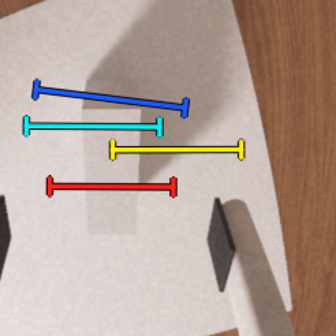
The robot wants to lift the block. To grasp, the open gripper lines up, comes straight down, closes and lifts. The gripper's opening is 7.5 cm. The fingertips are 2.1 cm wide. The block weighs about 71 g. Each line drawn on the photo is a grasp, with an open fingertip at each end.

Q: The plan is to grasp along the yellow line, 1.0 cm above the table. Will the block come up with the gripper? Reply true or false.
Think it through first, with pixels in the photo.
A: Open fingertips: [112, 150] and [241, 149]
Way in: a finger hits the block at [109, 192].
Answer: false
